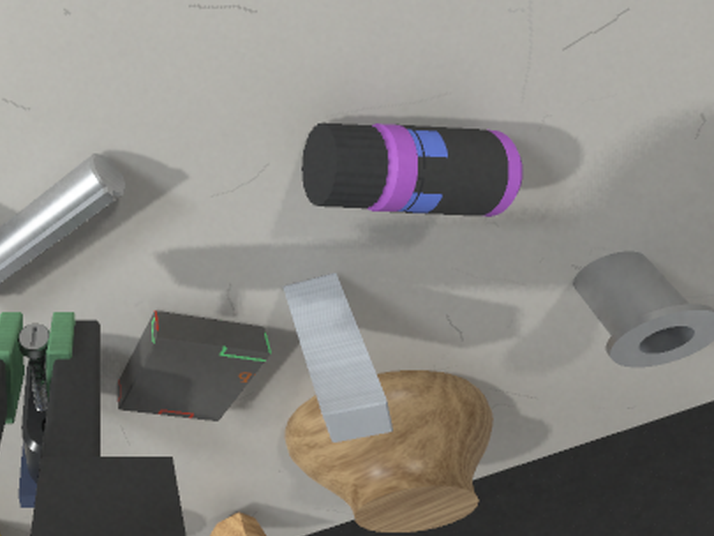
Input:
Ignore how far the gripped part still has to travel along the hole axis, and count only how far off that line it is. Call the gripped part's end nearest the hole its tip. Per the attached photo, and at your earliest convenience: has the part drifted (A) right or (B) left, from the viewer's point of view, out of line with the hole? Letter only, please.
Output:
B
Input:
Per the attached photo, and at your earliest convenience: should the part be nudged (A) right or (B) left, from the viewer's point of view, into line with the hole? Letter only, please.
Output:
A
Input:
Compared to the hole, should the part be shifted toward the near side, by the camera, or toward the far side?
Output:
Toward the far side, 5.9 mm.
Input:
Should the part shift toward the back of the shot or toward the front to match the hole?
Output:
Toward the back
